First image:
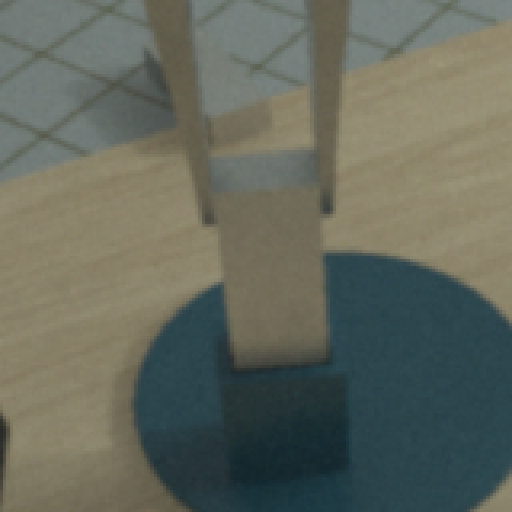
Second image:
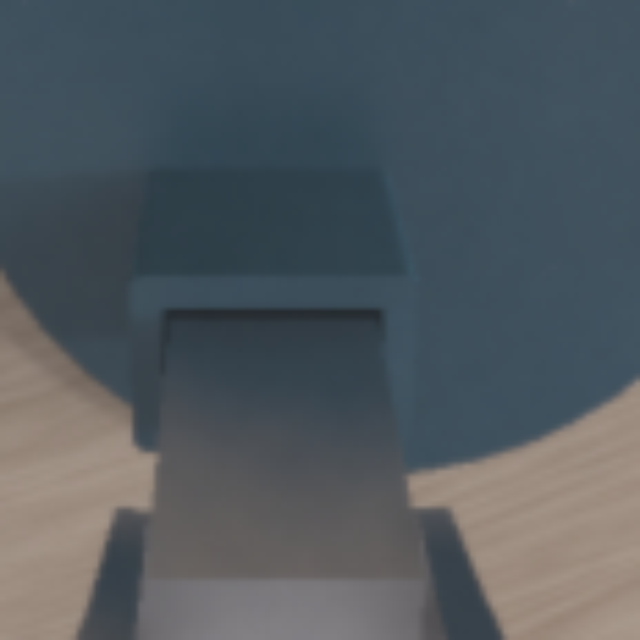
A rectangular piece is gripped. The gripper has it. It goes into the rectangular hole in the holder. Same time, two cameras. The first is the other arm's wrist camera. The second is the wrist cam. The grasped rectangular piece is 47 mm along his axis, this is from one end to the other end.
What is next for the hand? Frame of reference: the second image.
It's lined up and straight, so push it straight in.
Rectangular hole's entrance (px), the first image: (280, 347)
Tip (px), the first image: (280, 347)
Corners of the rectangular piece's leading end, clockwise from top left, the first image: (232, 334), (324, 325), (329, 361), (235, 370)
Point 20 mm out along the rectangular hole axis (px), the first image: (273, 278)
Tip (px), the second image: (273, 368)
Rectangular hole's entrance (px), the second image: (272, 366)
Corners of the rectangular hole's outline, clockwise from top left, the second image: (162, 307), (383, 307), (379, 422), (164, 423)
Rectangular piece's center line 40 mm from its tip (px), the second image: (282, 590)
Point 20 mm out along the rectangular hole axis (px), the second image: (277, 464)
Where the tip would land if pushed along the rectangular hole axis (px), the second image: (272, 367)
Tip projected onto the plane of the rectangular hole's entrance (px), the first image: (280, 348)
